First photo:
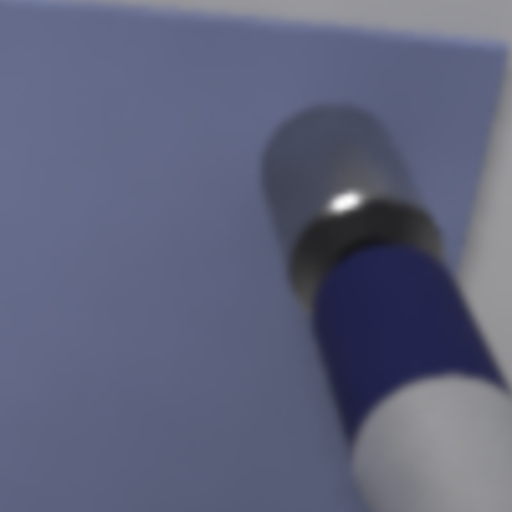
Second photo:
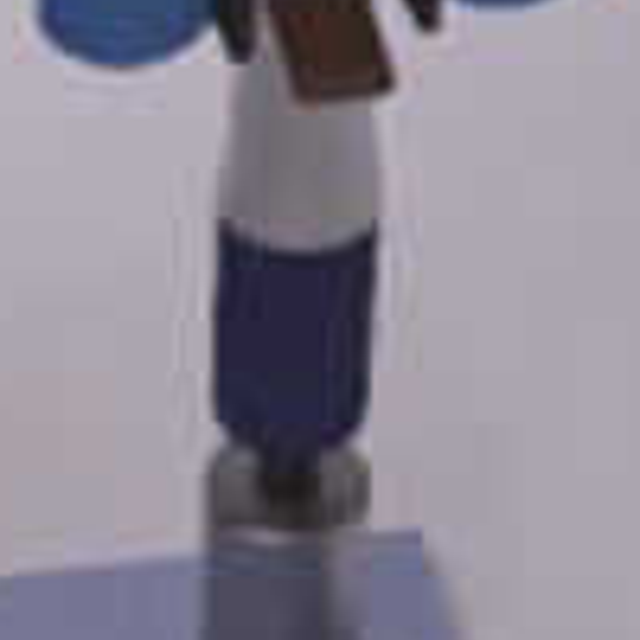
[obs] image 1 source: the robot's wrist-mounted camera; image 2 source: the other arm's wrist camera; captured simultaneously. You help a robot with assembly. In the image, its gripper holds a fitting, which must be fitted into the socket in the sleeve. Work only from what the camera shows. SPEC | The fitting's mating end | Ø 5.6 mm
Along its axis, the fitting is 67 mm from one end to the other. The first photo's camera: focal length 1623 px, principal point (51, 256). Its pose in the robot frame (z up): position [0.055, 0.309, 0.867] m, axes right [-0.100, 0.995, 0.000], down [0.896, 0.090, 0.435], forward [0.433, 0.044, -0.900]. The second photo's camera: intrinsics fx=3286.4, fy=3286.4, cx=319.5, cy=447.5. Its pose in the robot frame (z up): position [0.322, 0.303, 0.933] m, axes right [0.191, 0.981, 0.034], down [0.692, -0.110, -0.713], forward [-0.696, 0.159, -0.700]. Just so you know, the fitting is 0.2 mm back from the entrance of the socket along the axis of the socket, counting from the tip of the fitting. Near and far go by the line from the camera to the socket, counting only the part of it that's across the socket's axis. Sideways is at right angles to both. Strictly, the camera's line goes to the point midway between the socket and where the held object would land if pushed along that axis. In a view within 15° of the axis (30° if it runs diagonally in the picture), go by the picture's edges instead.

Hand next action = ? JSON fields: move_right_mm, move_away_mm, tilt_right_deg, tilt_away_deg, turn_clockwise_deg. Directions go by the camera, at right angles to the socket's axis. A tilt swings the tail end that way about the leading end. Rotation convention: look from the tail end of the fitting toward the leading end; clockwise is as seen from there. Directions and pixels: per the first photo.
{"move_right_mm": 0.0, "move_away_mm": -0.1, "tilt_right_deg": 0, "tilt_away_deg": 0, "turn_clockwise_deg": 0}
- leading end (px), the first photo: (368, 269)
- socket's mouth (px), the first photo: (368, 267)
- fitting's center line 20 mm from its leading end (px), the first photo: (410, 372)
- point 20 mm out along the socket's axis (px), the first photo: (409, 371)
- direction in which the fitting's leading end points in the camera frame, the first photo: [0.00, -0.43, 0.90]
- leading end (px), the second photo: (287, 476)
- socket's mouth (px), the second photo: (287, 477)
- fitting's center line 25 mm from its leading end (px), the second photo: (295, 265)
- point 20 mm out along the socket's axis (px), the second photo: (293, 310)
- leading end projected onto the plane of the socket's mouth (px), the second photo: (287, 478)
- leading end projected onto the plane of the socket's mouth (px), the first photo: (368, 268)
